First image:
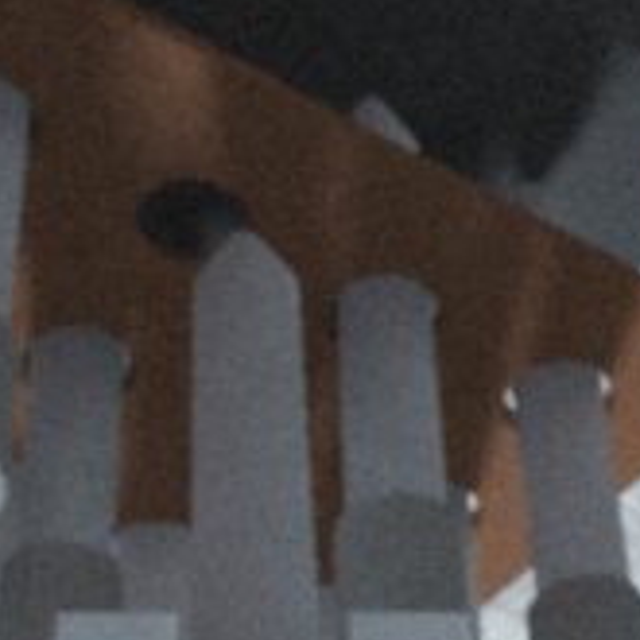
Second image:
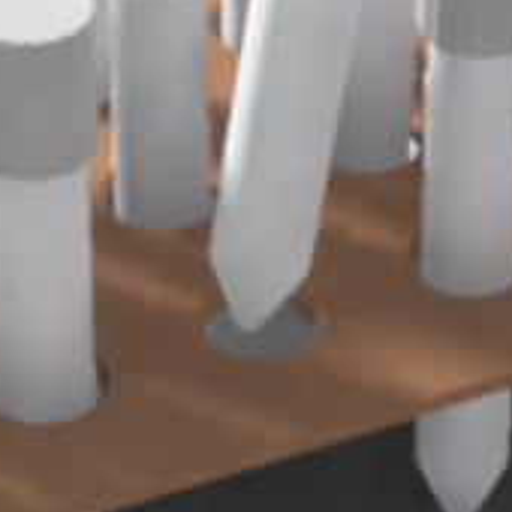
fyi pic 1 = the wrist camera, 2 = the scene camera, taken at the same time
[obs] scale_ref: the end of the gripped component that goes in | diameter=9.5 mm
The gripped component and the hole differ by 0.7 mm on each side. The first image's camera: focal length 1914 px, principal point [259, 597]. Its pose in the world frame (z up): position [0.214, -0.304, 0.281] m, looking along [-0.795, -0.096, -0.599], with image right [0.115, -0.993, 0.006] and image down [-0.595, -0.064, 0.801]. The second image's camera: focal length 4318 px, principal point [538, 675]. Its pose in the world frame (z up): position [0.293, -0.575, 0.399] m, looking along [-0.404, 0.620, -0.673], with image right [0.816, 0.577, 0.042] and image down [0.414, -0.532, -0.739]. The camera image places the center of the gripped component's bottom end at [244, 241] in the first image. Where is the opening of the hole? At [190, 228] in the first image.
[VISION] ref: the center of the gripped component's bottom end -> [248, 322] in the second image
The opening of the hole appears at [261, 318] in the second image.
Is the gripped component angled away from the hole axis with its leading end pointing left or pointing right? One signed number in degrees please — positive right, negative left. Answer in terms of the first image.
-0.7
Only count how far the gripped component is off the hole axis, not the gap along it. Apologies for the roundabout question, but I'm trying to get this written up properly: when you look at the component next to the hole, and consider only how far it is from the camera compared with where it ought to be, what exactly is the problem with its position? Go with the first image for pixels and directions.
It's too close to the camera
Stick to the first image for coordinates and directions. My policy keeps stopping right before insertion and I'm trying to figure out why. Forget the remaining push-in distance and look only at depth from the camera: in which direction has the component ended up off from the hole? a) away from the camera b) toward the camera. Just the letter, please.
b
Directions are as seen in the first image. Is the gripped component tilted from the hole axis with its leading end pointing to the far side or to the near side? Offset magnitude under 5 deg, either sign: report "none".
far side
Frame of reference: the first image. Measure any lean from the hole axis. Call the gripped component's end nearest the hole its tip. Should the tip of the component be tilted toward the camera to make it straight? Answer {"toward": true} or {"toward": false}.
{"toward": true}
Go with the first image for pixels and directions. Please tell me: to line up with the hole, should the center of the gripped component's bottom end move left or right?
left
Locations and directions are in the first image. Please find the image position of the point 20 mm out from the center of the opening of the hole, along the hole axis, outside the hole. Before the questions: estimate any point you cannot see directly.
[187, 381]
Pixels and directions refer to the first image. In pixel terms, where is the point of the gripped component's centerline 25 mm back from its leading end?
[249, 405]
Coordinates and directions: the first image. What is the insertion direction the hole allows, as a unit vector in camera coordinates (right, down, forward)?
[-0.01, -0.80, 0.60]
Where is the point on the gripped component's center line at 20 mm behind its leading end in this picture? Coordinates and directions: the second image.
[276, 165]
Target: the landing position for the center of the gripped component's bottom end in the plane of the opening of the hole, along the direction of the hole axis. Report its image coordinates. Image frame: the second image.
[248, 351]
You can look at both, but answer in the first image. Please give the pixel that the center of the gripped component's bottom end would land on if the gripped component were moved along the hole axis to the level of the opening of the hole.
[244, 215]
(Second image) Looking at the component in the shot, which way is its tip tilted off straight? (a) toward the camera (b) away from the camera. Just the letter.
b
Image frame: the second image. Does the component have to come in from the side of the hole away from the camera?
No
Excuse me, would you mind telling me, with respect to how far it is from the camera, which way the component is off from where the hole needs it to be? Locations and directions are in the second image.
Too near the camera
